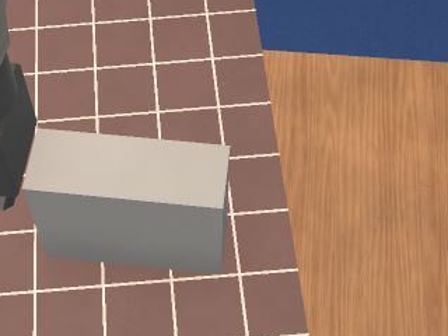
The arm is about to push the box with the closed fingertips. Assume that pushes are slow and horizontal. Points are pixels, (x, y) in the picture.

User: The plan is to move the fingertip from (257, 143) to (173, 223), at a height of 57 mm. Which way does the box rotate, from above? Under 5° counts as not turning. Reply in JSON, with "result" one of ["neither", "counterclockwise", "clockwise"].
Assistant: {"result": "clockwise"}
